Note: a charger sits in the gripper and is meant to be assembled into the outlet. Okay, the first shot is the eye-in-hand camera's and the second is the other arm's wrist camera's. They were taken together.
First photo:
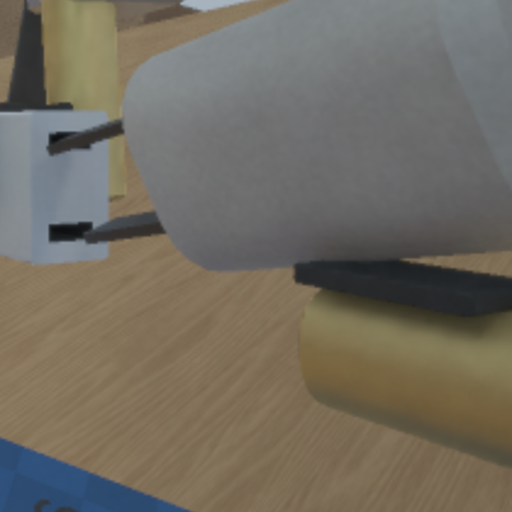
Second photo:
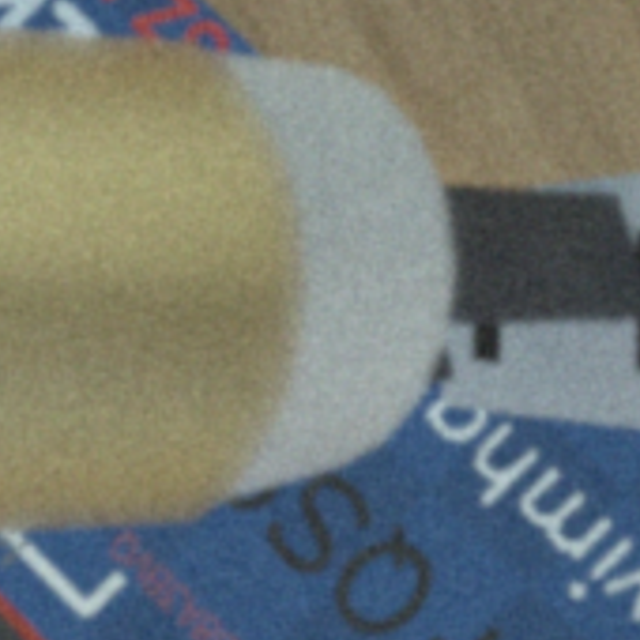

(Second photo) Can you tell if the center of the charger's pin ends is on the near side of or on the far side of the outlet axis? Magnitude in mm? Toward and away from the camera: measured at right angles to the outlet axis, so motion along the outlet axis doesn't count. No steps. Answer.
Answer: 0 mm
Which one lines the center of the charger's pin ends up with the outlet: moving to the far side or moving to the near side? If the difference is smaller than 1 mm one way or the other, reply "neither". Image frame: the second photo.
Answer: neither
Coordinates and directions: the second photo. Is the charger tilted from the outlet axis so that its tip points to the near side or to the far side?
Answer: Far side
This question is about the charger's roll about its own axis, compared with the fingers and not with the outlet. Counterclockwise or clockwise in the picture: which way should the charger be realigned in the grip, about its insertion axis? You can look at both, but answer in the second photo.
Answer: clockwise
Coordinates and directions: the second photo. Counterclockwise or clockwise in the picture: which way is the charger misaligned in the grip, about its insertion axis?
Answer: counterclockwise
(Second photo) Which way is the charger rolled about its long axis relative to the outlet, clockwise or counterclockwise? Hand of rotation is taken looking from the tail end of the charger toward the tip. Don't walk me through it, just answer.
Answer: Counterclockwise
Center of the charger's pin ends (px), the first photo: (81,187)
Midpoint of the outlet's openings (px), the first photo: (70,186)
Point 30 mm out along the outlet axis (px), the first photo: (247,206)
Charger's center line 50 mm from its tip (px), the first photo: (457,99)
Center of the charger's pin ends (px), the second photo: (524,296)
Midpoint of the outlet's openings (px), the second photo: (564,301)
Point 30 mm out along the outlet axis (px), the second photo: (62,301)
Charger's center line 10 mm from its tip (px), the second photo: (398,296)
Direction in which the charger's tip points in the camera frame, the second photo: [0.86, -0.01, 0.51]
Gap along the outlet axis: 3 mm
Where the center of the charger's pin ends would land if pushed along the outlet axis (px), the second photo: (565,296)
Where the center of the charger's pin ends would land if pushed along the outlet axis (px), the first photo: (68,186)
